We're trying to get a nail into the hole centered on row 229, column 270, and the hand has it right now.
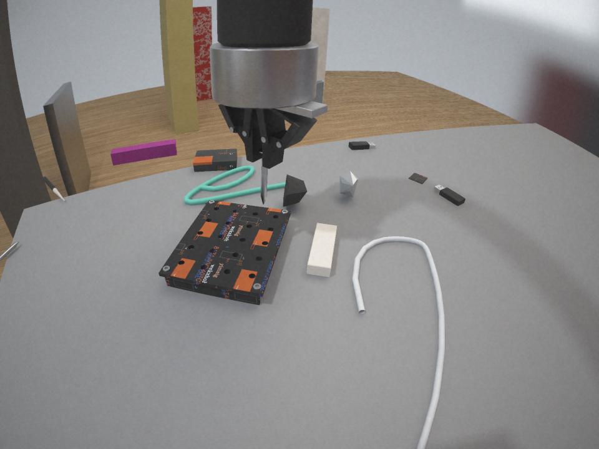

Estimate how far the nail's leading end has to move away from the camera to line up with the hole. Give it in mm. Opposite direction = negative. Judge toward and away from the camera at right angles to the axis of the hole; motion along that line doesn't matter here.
+7.2
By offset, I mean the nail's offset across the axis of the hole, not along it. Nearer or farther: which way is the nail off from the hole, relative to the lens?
Nearer
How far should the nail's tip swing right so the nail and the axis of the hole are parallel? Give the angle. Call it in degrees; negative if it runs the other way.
+2.2
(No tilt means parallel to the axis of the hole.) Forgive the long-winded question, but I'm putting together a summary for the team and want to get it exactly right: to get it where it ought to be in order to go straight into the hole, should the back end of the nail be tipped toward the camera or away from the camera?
Toward
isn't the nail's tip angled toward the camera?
yes
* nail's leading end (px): (263, 204)
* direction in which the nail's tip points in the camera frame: [-0.08, 0.85, 0.53]
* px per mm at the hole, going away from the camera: 0.6
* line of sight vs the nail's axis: 61.3°
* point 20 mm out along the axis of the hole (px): (270, 212)
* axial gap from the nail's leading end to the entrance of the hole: 33.3 mm
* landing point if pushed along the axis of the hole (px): (264, 234)
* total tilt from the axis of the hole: 4.9°
